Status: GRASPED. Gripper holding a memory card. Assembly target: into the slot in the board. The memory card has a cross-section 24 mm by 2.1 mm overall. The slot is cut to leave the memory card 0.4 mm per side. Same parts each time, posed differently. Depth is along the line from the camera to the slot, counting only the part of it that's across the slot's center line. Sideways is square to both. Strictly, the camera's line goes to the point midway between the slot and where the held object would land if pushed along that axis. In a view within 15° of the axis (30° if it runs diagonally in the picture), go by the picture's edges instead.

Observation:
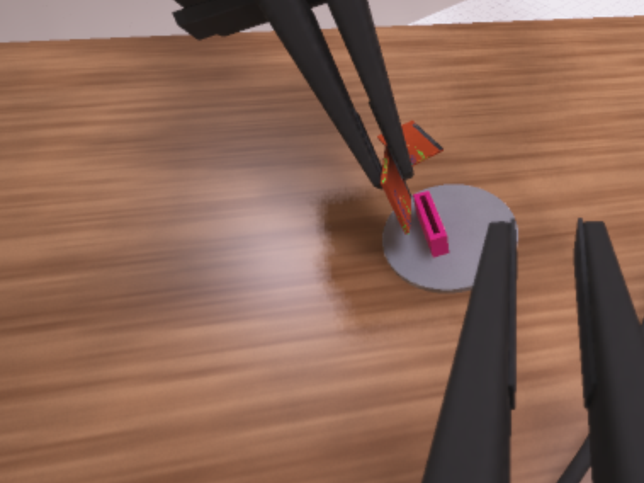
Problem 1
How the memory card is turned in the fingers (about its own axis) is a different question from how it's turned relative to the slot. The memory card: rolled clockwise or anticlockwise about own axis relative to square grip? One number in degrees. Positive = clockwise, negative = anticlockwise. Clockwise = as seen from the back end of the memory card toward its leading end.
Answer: 16

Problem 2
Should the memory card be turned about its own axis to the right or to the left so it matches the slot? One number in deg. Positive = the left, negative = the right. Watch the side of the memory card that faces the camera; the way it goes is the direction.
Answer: -16

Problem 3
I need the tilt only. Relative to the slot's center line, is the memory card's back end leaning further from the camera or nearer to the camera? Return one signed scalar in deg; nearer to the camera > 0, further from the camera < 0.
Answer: -4

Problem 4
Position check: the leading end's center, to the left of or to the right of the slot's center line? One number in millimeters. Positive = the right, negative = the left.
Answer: -9
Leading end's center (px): (408, 214)

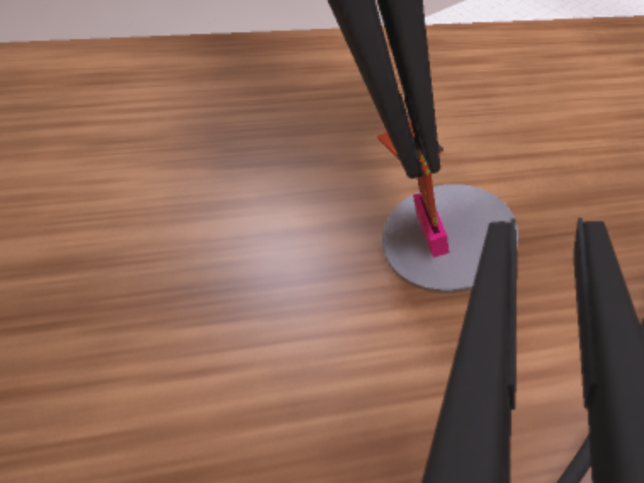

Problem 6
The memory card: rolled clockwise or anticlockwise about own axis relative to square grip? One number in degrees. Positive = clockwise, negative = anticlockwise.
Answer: 0

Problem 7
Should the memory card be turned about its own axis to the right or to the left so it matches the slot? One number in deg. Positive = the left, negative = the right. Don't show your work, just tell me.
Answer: 0

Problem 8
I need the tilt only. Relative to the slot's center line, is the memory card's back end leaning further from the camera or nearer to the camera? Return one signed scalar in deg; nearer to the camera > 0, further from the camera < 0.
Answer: 0

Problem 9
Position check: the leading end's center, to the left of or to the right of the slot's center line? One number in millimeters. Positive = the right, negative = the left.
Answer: 0

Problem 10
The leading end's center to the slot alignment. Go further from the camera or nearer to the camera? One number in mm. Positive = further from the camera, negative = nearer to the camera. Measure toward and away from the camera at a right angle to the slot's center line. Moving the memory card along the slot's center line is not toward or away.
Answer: 0
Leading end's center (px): (428, 207)

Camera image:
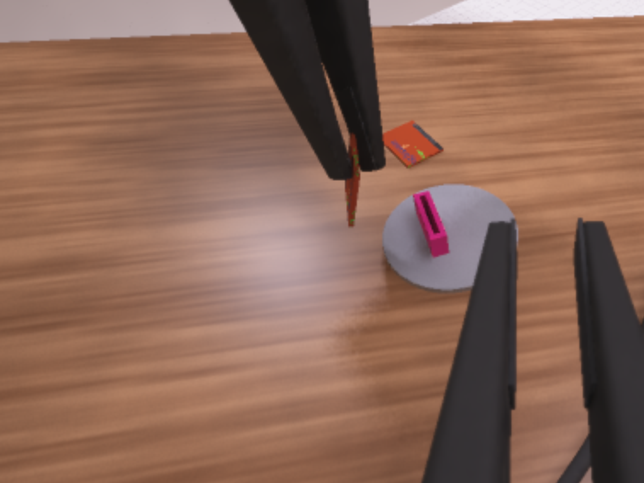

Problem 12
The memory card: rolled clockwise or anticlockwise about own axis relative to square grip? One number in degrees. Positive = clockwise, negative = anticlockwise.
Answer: 26

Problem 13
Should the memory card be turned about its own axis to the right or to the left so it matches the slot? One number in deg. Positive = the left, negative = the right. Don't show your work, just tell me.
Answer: -7

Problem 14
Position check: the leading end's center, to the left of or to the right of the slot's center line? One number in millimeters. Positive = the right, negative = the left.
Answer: -33
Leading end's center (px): (349, 206)

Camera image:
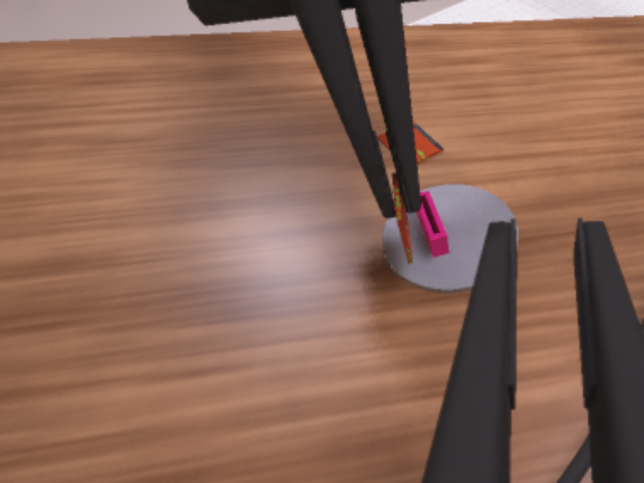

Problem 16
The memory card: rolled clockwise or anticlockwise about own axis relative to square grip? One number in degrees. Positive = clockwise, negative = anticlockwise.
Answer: 8

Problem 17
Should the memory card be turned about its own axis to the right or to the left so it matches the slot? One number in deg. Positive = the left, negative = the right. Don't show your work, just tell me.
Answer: -10

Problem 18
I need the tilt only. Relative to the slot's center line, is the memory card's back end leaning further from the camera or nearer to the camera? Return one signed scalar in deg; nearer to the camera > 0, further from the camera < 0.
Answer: 4

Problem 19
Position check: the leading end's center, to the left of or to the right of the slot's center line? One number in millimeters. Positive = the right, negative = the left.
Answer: -11

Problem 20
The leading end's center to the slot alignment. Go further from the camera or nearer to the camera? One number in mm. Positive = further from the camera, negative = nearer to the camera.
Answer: 15
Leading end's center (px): (408, 241)
